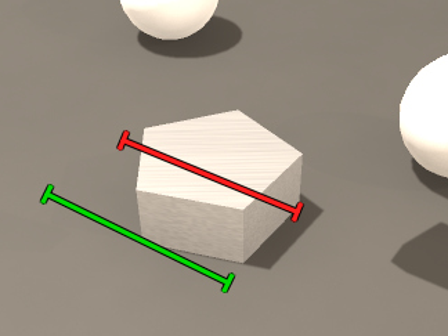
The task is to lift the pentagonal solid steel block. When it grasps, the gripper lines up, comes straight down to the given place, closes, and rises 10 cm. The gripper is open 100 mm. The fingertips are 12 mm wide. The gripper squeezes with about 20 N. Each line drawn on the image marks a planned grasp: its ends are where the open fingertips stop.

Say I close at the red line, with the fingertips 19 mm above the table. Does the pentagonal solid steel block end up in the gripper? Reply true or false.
true
